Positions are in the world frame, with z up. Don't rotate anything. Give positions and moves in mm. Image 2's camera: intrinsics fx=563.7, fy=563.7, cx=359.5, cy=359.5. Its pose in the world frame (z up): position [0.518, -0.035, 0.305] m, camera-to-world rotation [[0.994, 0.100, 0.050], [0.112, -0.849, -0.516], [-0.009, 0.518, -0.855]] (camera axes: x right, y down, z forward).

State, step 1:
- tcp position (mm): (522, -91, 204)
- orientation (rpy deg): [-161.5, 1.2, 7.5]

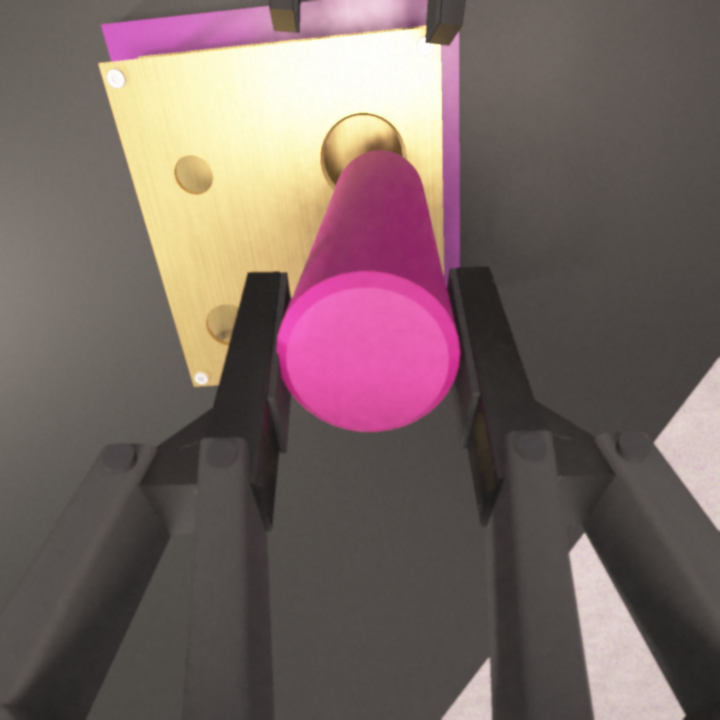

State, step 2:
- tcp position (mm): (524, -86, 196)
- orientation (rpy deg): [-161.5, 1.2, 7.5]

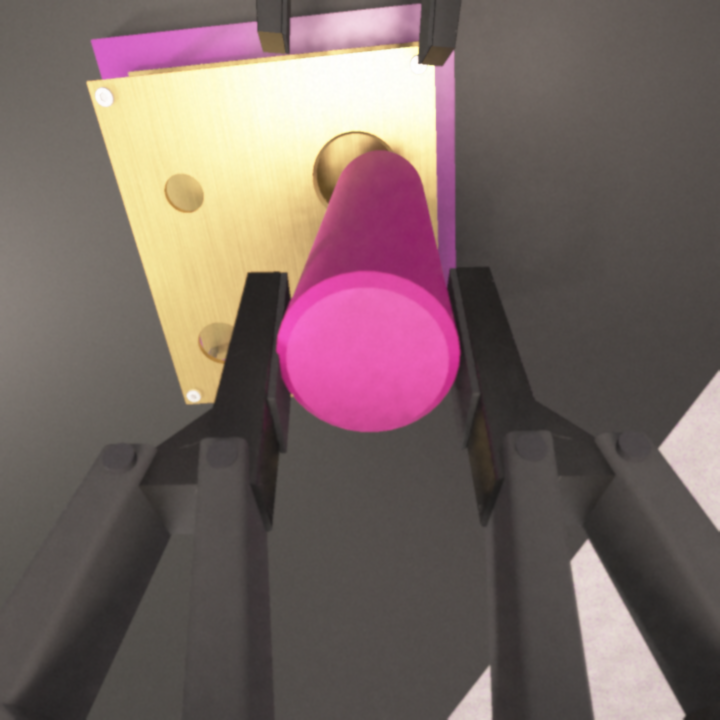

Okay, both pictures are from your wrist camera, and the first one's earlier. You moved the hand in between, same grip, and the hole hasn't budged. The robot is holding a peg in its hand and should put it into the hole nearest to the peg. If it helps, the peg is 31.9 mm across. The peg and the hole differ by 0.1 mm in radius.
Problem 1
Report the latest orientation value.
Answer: [-161.5, 1.2, 7.5]

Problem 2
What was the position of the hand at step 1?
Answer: (522, -91, 204)

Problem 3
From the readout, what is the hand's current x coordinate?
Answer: 524 mm
